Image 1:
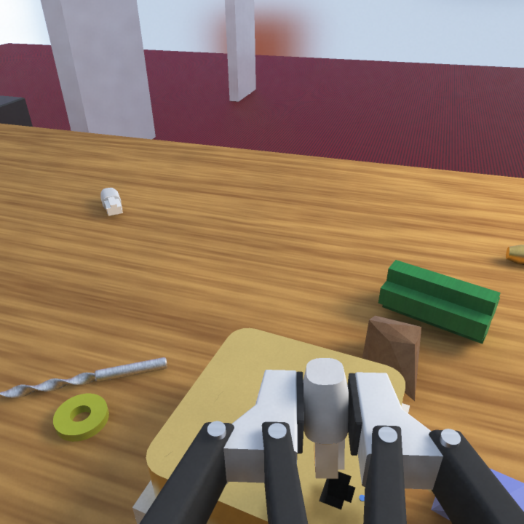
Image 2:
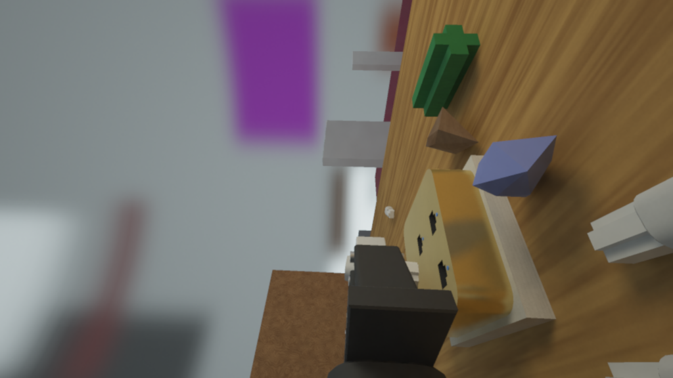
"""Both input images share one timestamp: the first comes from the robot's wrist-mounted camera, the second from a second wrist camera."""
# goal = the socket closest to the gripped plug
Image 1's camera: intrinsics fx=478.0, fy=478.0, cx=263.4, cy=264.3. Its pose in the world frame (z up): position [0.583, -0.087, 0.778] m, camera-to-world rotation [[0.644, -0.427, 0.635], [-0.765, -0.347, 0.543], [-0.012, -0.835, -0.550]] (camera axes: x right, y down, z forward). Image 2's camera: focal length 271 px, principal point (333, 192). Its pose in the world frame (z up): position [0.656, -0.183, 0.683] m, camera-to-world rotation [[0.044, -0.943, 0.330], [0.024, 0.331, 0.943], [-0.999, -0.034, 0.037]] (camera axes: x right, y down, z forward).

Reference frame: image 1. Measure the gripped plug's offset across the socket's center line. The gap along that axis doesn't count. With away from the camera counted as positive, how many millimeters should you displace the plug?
-1 mm
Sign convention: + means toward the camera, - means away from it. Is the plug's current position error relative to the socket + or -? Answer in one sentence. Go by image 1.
The error is -.
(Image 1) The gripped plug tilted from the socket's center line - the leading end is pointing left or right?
Right
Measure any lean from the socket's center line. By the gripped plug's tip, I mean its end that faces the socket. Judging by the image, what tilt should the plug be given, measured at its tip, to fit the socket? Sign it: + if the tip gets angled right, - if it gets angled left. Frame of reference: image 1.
-4°
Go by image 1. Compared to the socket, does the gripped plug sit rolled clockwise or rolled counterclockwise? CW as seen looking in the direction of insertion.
Counterclockwise
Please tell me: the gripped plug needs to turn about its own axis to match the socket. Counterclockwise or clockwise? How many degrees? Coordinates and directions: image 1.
Clockwise, 20°
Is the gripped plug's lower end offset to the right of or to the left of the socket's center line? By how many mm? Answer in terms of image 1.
Left, 4 mm
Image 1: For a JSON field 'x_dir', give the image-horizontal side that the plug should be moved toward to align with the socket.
right
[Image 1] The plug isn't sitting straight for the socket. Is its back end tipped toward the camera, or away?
Away
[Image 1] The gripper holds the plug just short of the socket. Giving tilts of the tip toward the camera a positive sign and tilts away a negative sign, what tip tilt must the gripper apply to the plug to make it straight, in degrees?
-8°
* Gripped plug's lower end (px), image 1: (325, 463)
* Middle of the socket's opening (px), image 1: (335, 488)
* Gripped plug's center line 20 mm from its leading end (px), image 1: (325, 413)
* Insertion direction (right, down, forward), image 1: [0.01, 0.84, 0.55]
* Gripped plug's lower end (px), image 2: (417, 276)
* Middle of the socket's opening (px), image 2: (442, 274)
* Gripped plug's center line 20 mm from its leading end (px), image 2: (376, 271)
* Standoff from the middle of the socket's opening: 11 mm
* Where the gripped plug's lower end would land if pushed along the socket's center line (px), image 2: (439, 277)
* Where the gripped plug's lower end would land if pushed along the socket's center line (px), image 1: (323, 483)
